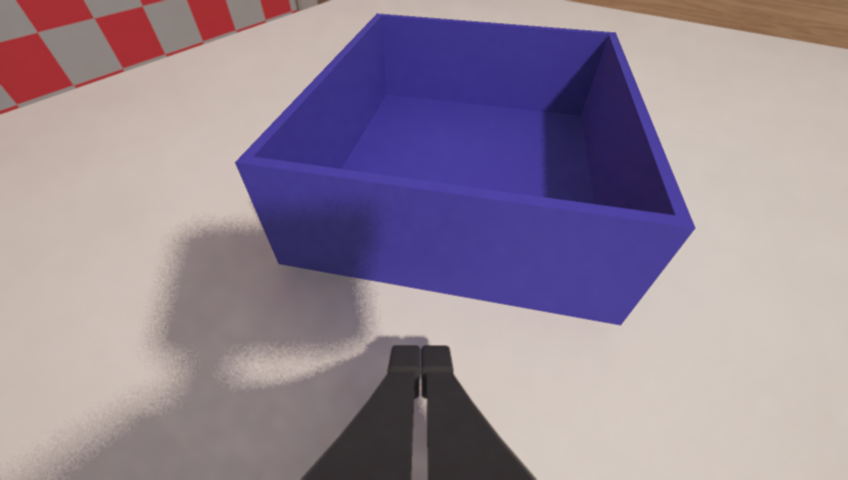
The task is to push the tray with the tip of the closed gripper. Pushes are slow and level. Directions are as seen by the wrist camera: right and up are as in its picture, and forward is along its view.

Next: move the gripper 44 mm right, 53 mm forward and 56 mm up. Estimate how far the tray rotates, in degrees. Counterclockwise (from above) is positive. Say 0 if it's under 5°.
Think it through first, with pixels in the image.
The push goes from (420, 358) to (521, 191).
In the image, it goes mostly up.
The center of mass is at (468, 146). Projected to the push's height, it's at (467, 154).
The push's line passes right of the center of mass.
Pushing up, right of the center of mass, turns it counterclockwise.
Answer: 18
